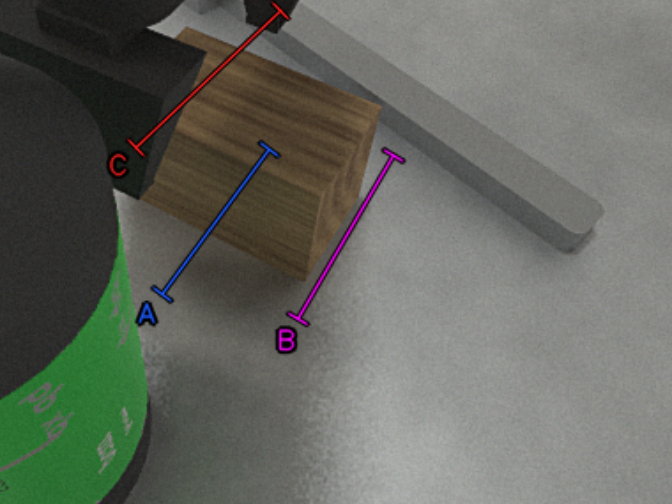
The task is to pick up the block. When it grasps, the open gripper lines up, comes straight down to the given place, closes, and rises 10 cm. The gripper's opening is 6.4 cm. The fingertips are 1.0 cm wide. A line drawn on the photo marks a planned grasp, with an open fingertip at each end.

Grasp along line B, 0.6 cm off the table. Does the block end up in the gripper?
Yes.
